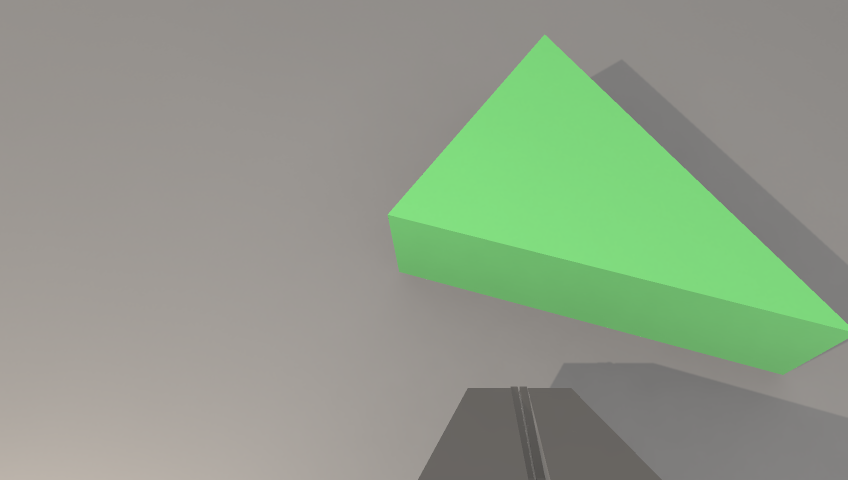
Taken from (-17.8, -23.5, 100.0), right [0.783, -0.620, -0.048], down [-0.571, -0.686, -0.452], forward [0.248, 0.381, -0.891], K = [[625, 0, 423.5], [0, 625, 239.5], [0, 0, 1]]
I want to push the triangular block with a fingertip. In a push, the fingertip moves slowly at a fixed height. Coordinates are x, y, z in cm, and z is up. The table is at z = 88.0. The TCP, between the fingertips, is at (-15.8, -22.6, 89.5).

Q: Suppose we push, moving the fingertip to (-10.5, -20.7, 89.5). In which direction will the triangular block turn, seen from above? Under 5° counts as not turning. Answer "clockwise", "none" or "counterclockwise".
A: counterclockwise
